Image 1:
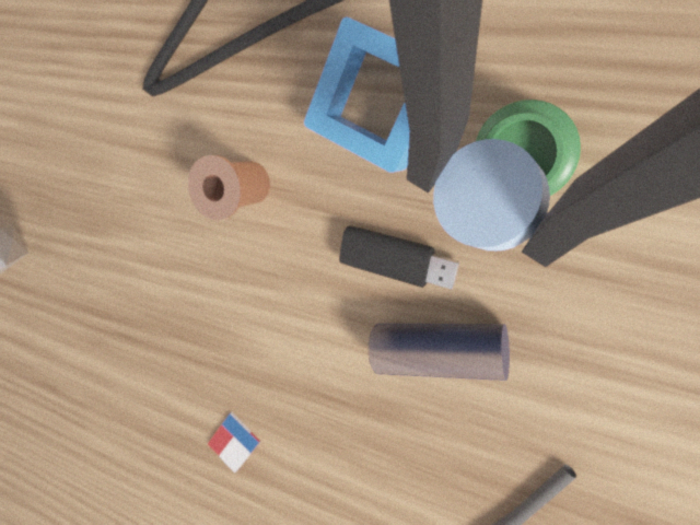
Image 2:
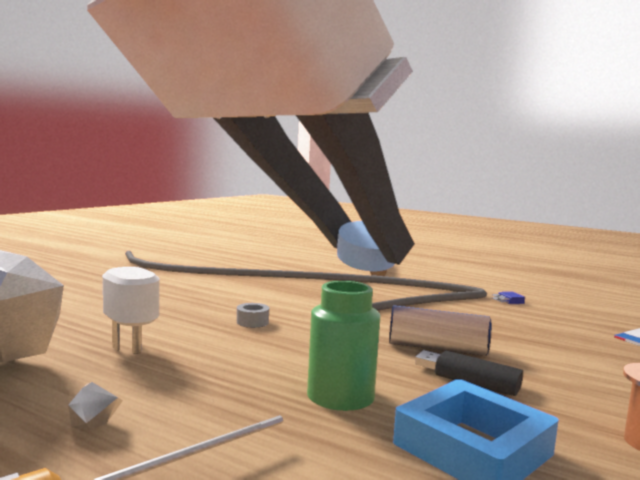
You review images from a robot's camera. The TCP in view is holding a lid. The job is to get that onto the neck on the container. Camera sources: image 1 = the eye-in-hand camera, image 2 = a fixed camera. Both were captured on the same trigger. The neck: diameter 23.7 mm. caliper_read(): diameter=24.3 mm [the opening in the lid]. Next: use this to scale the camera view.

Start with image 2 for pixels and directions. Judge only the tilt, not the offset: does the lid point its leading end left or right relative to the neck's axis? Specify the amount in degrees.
Left, 3°
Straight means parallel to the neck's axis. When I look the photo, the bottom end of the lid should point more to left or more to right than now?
right
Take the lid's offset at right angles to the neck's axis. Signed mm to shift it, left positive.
8 mm
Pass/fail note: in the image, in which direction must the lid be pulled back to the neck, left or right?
Left
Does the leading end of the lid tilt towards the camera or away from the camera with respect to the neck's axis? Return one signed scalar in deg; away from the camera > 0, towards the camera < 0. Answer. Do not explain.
17
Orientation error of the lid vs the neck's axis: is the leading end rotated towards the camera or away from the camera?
Away
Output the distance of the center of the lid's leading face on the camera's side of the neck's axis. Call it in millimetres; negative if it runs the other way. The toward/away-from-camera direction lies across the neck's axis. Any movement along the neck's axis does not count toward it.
-11
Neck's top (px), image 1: [521, 153]
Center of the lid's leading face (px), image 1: [496, 200]
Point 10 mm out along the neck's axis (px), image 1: [518, 155]
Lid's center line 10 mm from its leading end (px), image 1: [486, 194]
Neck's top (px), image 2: [347, 286]
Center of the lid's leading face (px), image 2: [366, 256]
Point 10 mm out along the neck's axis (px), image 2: [348, 265]
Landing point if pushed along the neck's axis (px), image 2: [364, 282]
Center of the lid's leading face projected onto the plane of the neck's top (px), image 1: [502, 195]
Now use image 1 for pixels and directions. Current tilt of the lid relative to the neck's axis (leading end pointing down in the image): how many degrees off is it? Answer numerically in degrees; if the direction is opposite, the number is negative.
16
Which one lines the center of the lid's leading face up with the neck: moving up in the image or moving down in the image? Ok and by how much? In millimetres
Up, 12 mm
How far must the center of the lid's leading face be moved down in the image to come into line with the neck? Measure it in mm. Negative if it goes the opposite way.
-12
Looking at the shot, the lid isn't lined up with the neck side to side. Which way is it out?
Left
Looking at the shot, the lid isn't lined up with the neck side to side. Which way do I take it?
Right
